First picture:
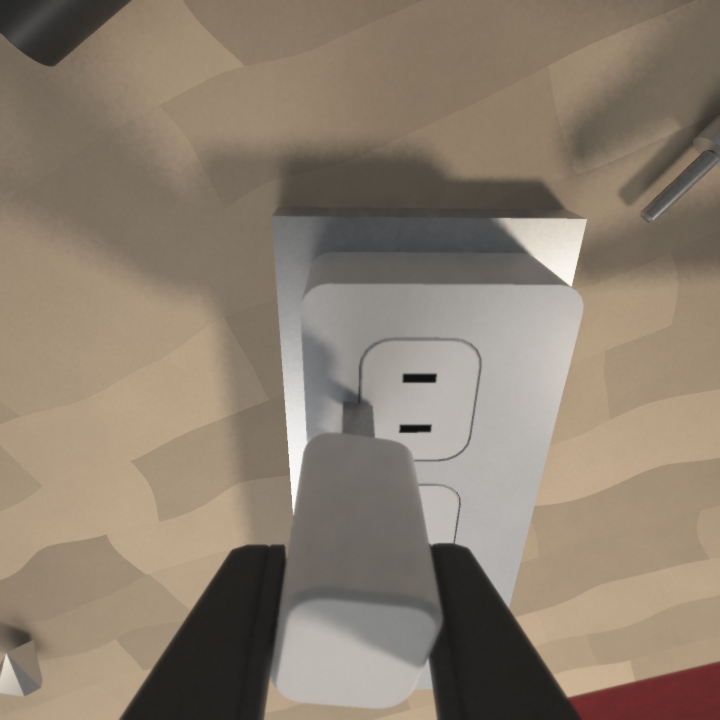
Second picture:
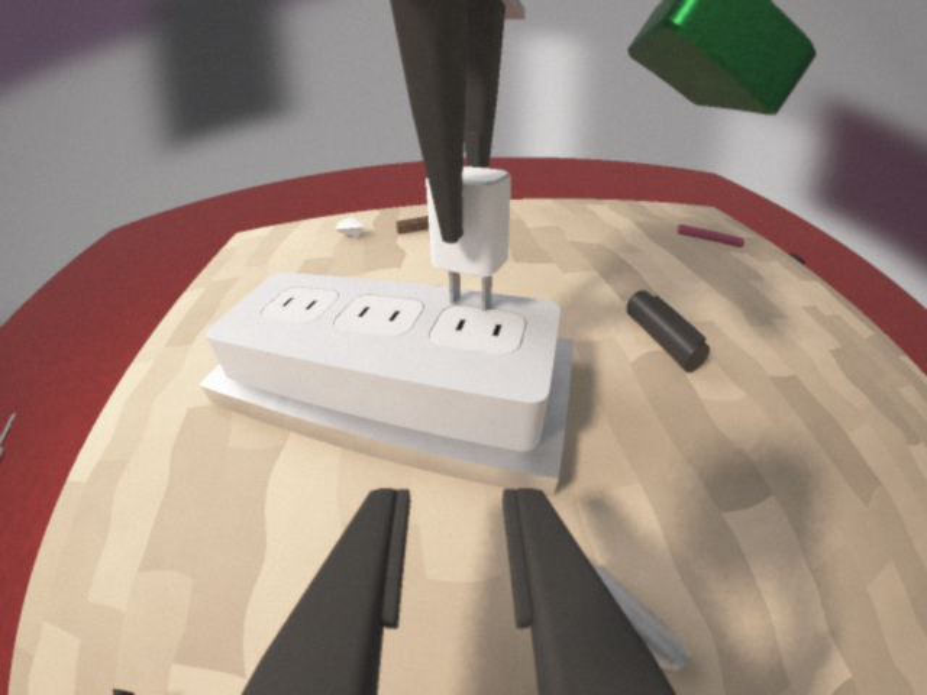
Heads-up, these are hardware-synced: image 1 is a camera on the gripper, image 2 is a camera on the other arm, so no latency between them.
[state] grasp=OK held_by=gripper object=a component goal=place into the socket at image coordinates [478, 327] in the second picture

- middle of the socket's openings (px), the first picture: (417, 404)
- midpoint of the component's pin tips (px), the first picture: (352, 429)
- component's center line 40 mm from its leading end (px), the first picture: (352, 596)
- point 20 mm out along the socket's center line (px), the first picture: (432, 467)
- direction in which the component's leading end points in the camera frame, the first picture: [-0.02, -0.46, 0.89]
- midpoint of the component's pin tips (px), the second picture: (470, 303)
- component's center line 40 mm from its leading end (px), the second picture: (469, 198)
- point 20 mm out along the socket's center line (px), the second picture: (478, 275)
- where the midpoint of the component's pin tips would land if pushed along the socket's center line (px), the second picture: (470, 304)
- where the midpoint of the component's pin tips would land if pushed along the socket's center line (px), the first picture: (352, 429)
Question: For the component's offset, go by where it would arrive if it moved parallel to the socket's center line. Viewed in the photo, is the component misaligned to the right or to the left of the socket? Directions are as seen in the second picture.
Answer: Left
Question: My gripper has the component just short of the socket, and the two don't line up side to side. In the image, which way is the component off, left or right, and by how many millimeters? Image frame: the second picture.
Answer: Left, 2.7 mm
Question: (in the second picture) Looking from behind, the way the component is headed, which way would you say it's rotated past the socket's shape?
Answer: Clockwise.
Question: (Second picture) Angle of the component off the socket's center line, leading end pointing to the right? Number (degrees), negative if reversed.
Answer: 0
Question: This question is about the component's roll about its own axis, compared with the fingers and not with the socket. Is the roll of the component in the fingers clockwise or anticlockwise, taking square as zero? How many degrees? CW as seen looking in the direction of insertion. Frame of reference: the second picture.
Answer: clockwise, 10 deg
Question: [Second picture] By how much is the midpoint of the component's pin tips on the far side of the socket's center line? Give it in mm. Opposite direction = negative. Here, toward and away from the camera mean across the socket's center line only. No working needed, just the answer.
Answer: 15.0
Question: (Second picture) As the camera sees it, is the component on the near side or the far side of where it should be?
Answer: the far side
